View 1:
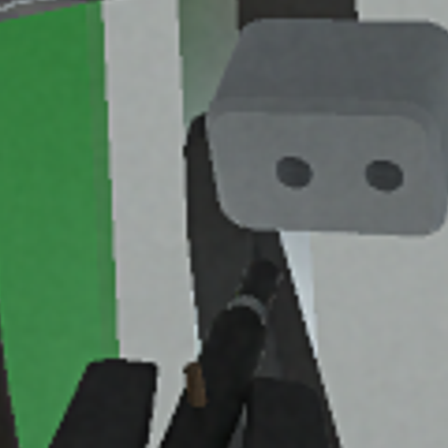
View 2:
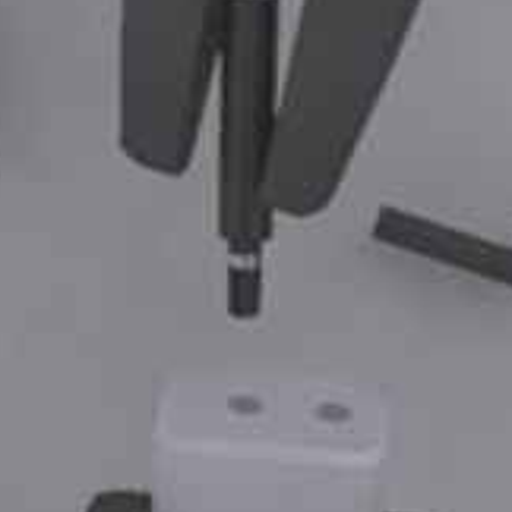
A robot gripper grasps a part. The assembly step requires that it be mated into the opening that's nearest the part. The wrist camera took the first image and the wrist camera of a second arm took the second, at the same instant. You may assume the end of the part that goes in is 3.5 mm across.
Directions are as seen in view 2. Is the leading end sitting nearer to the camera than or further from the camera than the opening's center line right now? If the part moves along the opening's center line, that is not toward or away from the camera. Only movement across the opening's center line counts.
Nearer
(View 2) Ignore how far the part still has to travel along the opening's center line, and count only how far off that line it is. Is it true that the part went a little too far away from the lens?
No
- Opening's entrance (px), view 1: (293, 172)
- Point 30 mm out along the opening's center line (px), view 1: (224, 381)
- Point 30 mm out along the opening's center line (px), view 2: (263, 141)
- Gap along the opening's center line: 12.4 mm
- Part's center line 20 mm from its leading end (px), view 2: (247, 125)
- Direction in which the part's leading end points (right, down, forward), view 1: [0.29, -0.50, 0.82]
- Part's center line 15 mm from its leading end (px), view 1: (220, 380)
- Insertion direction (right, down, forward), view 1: [0.25, -0.51, 0.82]
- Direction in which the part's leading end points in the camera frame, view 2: [-0.02, 0.94, 0.34]
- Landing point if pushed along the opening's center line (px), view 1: (289, 193)
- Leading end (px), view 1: (264, 271)
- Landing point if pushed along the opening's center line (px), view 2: (236, 416)
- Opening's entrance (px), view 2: (245, 404)
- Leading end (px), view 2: (243, 311)
